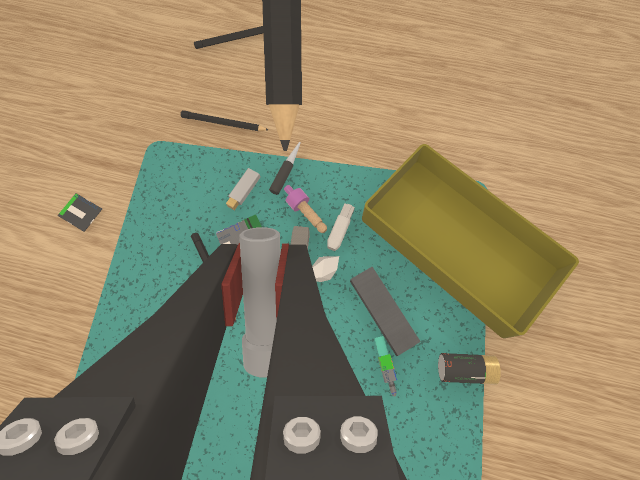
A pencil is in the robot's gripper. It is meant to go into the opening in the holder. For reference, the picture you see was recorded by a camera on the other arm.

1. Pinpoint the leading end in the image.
(285, 150)
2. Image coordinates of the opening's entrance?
(259, 233)
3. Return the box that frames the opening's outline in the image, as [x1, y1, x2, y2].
[243, 228, 275, 239]
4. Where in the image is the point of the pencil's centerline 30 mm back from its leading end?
(282, 18)
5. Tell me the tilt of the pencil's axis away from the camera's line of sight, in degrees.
84 degrees
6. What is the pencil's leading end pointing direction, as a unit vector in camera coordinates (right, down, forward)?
[0.00, 0.95, 0.31]
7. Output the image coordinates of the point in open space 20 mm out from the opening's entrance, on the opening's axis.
(256, 171)
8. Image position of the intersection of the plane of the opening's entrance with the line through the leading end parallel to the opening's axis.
(287, 257)
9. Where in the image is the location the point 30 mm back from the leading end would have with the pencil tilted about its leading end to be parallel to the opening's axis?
(282, 17)
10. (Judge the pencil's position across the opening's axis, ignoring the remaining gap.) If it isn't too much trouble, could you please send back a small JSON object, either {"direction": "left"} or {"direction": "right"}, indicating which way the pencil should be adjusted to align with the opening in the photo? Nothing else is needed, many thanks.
{"direction": "left"}
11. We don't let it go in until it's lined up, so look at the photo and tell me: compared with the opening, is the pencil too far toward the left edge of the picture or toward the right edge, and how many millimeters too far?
Toward the right edge, 8 mm
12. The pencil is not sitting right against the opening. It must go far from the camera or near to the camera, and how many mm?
Far from the camera, by 21 mm.
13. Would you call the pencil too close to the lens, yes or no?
Yes
